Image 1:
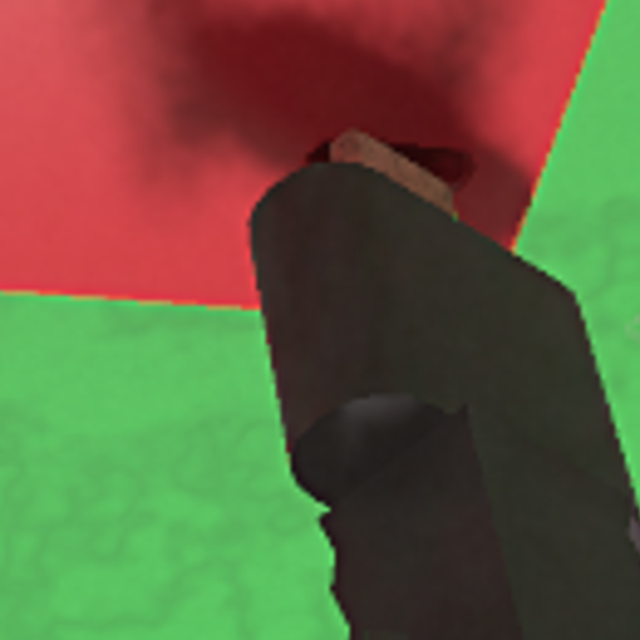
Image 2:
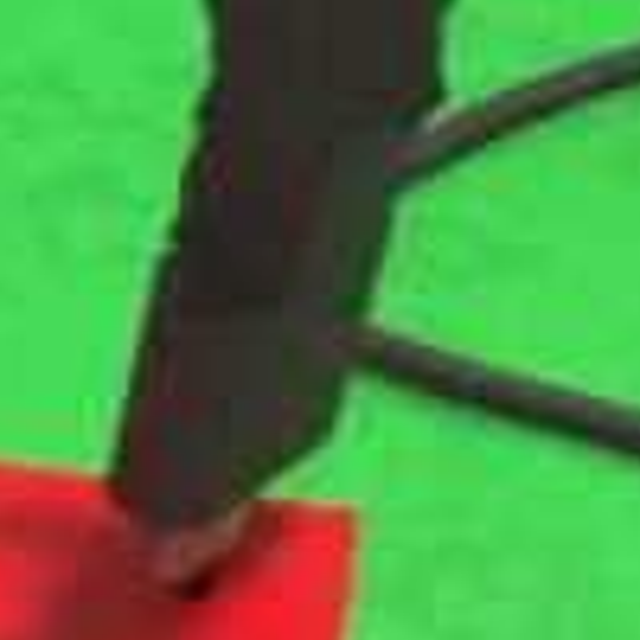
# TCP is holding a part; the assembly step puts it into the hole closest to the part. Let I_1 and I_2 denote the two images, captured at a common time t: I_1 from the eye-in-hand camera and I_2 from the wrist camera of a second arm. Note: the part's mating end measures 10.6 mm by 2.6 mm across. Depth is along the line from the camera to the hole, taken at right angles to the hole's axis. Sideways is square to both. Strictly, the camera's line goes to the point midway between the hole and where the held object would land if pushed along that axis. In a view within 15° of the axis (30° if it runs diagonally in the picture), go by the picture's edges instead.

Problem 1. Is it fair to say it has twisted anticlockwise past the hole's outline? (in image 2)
No
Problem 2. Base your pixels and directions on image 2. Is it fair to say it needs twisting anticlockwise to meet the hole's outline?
Yes
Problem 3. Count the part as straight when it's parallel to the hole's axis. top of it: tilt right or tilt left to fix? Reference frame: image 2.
left
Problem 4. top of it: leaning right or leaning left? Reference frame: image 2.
right
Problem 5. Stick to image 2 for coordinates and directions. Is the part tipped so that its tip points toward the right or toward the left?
Its tip points toward the left.
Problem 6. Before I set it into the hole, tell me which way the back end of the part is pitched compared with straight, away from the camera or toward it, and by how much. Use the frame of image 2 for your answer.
Toward the camera by 2°
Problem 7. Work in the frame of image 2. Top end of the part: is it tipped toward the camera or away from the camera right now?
toward
